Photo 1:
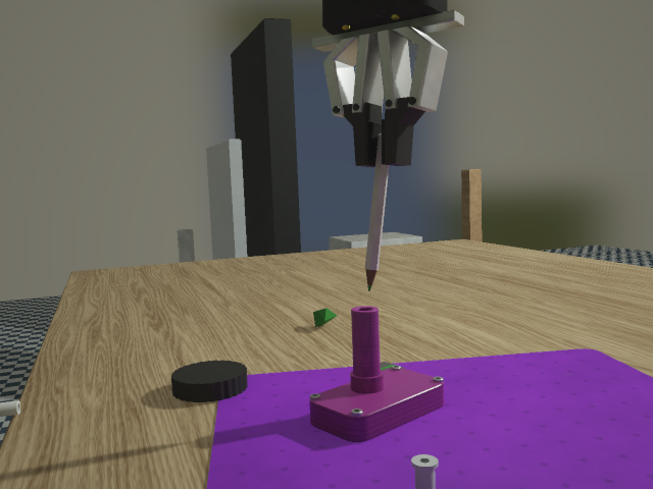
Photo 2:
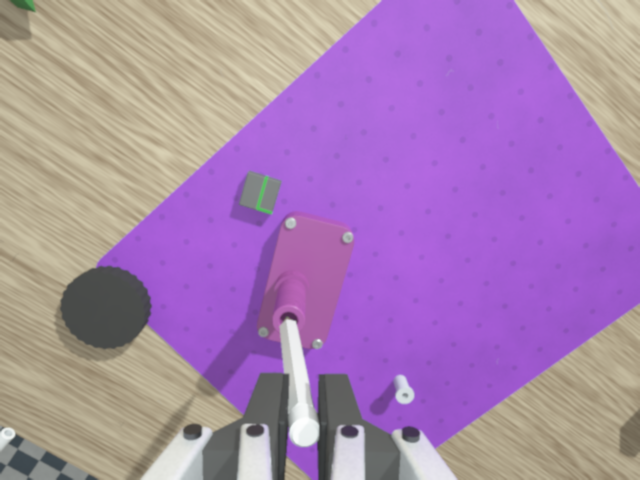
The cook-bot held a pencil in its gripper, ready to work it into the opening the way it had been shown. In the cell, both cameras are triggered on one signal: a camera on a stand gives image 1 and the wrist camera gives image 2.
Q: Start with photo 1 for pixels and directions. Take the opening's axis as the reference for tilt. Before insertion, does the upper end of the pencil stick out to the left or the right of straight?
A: right
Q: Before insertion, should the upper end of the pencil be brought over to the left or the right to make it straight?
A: left
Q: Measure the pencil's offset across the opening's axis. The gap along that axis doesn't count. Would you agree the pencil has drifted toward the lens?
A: No
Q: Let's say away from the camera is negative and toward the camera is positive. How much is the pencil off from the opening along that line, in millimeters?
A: -5.6 mm
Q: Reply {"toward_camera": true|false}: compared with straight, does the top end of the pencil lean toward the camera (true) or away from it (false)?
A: {"toward_camera": false}
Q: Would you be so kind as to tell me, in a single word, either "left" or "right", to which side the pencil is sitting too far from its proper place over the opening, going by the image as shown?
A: right
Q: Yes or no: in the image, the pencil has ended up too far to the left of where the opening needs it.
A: No
